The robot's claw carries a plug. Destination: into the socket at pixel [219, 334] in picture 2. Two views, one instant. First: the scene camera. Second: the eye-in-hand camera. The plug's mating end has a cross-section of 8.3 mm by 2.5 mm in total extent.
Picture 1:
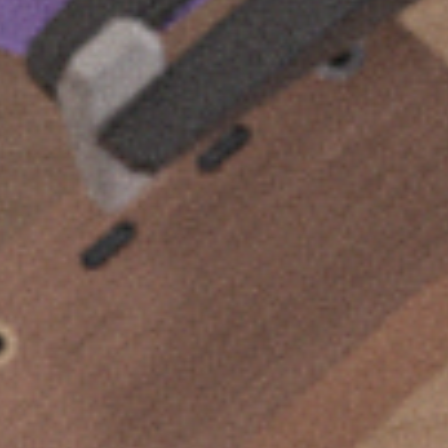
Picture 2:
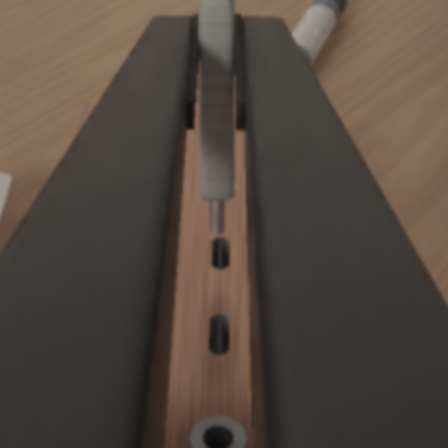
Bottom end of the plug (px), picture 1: (139, 189)
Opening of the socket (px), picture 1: (223, 148)
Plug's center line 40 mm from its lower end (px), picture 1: (107, 63)
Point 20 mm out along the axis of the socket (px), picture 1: (228, 71)
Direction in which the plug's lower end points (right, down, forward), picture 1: [0.11, 0.36, 0.93]
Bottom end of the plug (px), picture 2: (217, 223)
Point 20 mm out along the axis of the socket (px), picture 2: (220, 225)
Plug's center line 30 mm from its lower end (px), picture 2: (217, 51)
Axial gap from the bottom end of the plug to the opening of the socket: 9 mm
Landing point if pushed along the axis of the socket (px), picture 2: (217, 270)
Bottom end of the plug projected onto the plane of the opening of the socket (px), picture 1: (138, 224)

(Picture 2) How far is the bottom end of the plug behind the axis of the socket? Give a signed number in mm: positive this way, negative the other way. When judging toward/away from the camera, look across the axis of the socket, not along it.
15

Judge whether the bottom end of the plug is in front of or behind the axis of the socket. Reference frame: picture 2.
Behind

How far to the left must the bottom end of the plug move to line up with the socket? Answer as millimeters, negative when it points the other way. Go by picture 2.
0

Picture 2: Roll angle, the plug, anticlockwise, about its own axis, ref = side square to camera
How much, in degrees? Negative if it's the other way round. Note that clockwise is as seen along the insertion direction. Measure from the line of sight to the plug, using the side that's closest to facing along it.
-1

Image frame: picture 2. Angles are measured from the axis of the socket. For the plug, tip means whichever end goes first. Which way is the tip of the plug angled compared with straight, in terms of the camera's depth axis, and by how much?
Toward the camera, 9°

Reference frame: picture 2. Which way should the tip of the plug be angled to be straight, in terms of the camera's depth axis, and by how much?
Away from the camera, 9°

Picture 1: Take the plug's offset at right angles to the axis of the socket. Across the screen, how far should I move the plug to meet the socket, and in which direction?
10 mm to the right

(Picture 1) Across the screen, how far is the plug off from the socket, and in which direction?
10 mm to the left

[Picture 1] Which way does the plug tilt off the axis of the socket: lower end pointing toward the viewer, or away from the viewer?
Away

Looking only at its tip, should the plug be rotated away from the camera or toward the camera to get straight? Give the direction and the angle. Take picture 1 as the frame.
Toward the camera, 7°
